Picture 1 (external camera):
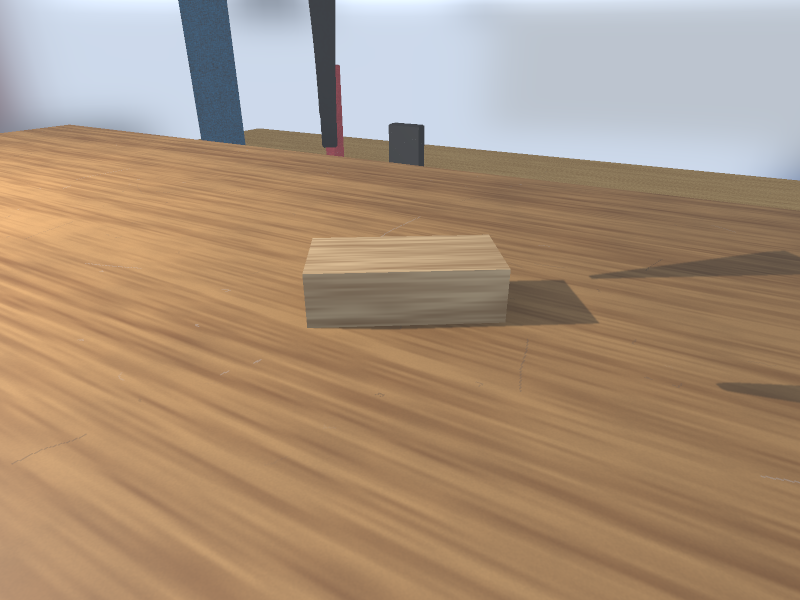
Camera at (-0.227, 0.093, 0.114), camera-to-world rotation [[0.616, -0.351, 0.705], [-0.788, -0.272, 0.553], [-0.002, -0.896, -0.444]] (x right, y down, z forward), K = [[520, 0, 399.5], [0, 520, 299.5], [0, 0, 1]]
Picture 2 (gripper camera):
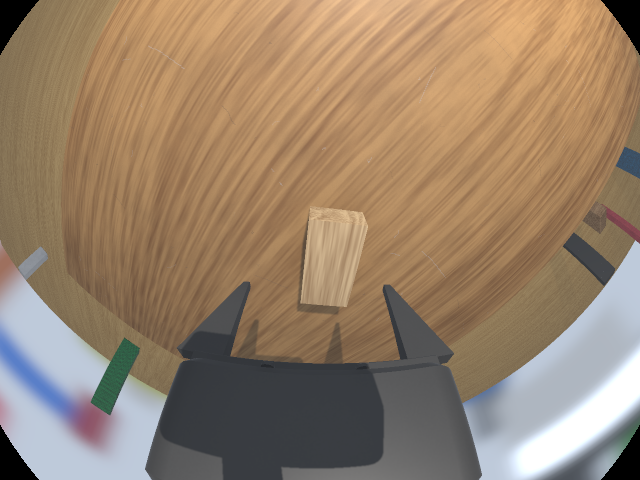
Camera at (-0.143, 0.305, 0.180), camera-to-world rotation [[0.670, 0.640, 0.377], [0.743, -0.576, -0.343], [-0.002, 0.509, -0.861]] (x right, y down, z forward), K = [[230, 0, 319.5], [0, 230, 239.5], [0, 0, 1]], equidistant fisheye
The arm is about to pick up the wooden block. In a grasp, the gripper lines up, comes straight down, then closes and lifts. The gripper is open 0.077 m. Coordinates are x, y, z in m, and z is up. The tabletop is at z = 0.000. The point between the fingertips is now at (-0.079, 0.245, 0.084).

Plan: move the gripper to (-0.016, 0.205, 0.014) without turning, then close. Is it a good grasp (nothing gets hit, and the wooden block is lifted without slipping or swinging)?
Yes.

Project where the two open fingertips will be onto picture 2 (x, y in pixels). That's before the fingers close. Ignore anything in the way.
(292, 293) and (368, 294)
